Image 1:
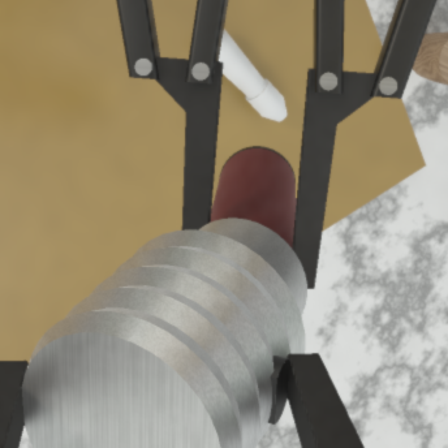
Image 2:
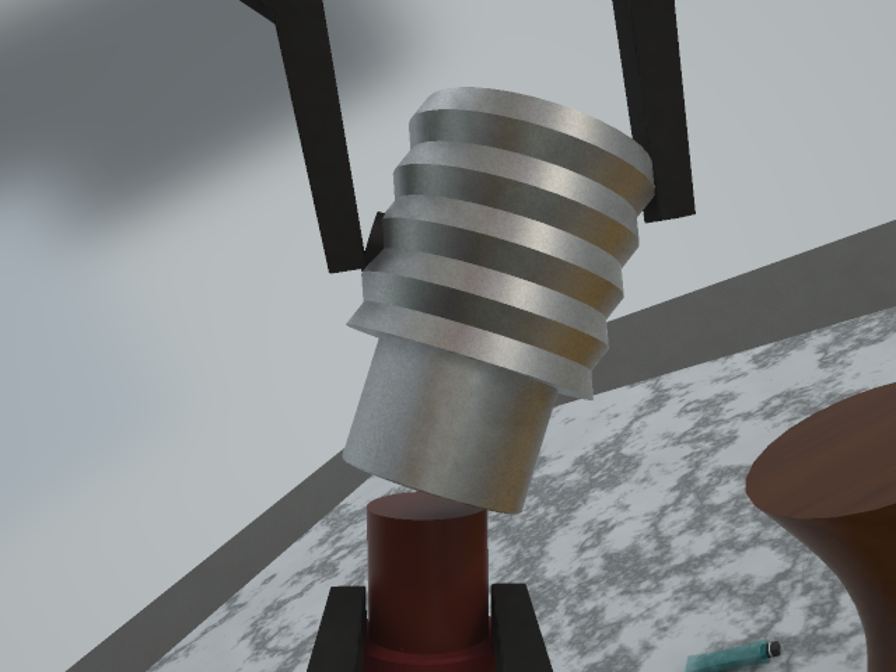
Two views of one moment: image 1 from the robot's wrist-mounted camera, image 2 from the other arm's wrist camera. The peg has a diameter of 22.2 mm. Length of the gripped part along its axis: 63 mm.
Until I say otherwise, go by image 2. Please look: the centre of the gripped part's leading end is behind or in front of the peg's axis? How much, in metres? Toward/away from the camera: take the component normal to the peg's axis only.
0.0111 m in front

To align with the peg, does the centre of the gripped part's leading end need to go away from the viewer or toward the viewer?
Away

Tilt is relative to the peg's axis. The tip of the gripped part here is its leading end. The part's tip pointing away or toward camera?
toward

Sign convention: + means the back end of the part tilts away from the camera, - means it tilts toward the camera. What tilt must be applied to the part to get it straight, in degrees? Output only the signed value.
-6

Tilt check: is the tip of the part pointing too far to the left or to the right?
left

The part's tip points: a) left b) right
a
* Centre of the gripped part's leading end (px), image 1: (243, 279)
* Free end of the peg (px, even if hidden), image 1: (244, 311)
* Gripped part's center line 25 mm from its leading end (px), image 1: (201, 330)
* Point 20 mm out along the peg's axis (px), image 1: (240, 349)
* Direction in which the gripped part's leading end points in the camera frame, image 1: [0.42, -0.30, 0.86]
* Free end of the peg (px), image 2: (427, 504)
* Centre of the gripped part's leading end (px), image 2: (431, 484)
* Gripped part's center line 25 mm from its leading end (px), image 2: (474, 345)
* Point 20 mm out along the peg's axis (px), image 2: (425, 395)
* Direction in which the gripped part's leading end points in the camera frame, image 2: [-0.29, 0.95, -0.06]
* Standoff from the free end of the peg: 0.0061 m
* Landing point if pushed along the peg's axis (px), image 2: (431, 520)
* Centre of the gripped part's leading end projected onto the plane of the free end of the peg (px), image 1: (244, 269)

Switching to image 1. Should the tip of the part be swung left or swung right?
It should be swung left.
